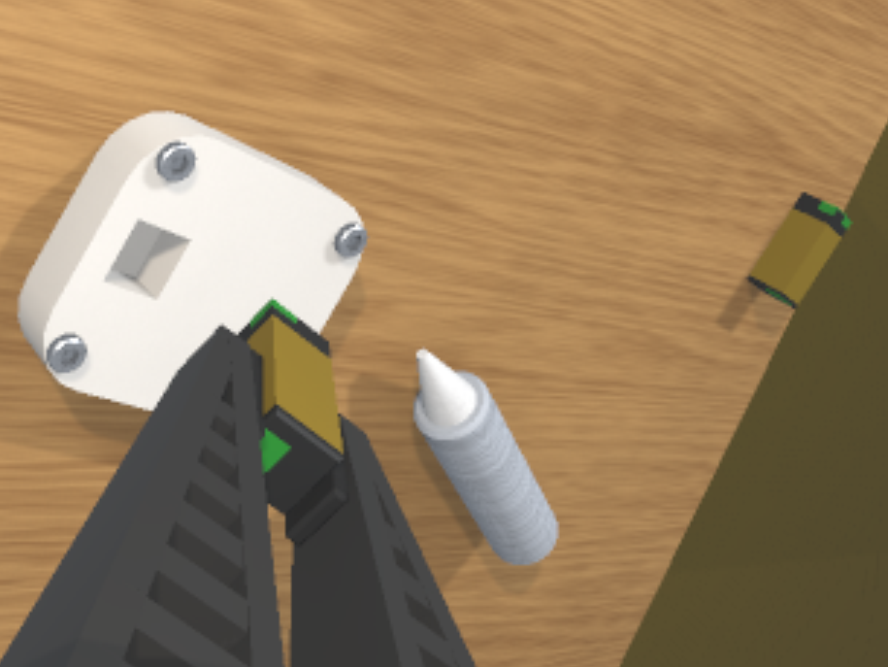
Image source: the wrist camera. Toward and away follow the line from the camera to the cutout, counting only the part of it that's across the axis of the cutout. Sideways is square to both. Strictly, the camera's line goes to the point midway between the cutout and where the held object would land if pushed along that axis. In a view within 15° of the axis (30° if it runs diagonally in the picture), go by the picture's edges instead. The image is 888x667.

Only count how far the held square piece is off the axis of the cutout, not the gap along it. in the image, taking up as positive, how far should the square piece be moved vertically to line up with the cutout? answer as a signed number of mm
-4 mm
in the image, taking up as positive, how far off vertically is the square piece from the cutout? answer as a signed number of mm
+4 mm
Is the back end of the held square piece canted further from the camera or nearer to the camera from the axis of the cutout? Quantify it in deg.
Nearer, 24°
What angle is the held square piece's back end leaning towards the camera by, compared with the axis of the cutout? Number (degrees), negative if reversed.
24
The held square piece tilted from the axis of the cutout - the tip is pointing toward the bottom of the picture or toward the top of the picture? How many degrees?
Up, 21°
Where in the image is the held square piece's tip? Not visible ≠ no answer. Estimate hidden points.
(275, 343)
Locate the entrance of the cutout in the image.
(147, 260)
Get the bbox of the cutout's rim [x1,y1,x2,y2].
[102, 219, 191, 299]
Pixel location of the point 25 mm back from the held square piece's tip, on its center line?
(280, 463)
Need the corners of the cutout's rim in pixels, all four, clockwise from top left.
(138, 219), (191, 240), (157, 299), (102, 281)
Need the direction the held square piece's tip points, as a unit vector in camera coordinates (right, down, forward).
[0.01, -0.31, 0.95]
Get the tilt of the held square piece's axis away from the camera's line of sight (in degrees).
30°
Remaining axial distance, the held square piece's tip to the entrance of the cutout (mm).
32 mm
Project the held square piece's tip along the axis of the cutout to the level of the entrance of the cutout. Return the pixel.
(159, 233)
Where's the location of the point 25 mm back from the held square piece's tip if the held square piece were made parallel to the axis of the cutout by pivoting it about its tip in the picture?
(398, 459)
